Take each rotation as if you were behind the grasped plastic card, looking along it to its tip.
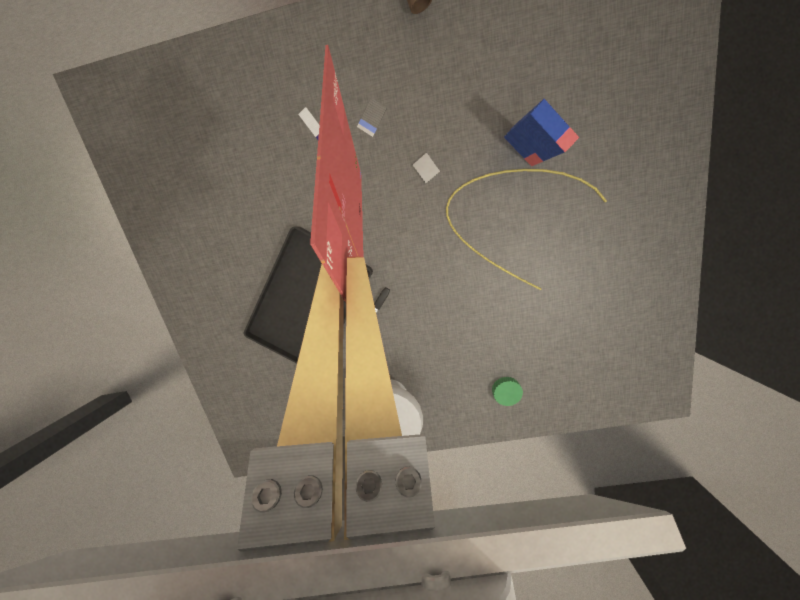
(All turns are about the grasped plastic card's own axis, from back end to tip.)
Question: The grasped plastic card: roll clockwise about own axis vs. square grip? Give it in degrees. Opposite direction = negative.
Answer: -8
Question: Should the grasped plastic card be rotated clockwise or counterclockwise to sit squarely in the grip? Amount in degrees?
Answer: clockwise, 8°
